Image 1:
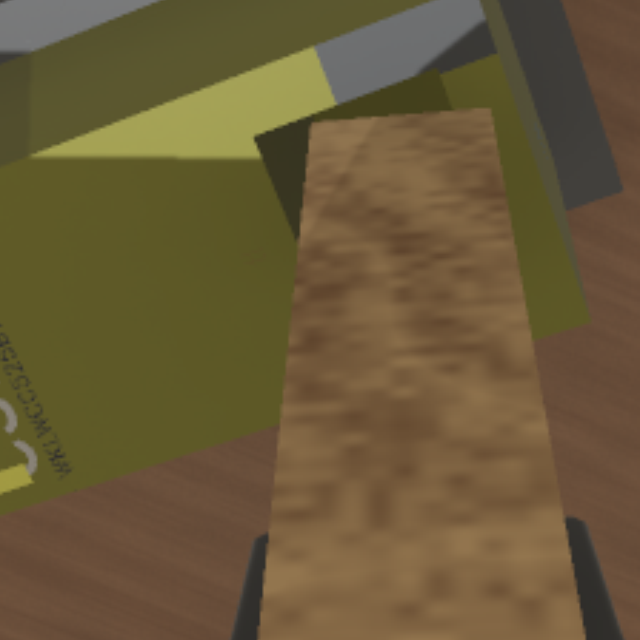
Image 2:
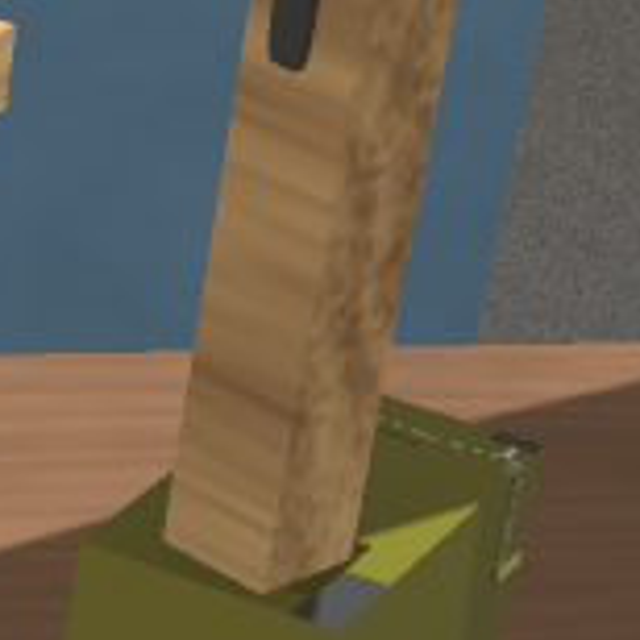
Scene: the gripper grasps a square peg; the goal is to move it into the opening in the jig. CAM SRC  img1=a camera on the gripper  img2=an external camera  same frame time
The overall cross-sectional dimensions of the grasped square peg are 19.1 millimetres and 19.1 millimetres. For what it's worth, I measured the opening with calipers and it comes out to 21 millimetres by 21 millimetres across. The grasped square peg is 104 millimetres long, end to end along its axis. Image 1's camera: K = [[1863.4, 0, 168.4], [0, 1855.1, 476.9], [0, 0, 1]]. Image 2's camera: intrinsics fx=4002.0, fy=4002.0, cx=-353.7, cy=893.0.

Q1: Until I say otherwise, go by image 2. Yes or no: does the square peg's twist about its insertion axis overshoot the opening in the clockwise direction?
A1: Yes
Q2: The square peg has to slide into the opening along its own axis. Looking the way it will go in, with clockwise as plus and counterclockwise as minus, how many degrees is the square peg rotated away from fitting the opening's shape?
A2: +16°
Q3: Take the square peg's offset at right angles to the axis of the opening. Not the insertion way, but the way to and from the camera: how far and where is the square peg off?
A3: 1.6 mm too close to the camera
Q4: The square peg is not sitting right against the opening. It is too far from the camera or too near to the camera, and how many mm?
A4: Too near to the camera, by 1.6 mm.
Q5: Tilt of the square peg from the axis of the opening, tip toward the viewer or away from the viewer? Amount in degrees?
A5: 0°
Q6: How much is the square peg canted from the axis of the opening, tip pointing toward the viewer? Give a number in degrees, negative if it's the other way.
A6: 0
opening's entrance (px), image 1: (377, 189)
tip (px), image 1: (405, 199)
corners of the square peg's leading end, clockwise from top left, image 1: (311, 122), (490, 107), (496, 273), (325, 285)
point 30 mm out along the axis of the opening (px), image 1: (375, 295)
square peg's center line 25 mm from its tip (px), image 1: (408, 285)
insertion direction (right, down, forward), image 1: [0.10, -0.47, 0.87]
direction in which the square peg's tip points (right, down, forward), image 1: [0.10, -0.47, 0.88]
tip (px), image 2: (256, 549)
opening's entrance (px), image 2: (276, 549)
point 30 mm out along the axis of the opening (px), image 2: (311, 359)
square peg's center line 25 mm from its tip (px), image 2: (284, 392)
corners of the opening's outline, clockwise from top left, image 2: (178, 553), (241, 502), (373, 546), (312, 599)
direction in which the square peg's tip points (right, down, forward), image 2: [-0.07, 0.84, 0.54]
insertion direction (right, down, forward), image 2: [-0.08, 0.84, 0.54]
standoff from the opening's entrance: 0.2 mm
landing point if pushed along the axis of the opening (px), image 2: (256, 551)
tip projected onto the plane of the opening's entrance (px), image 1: (405, 198)
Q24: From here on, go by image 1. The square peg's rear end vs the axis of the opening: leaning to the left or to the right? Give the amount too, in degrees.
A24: 0°
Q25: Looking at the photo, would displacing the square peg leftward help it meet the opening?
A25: Yes
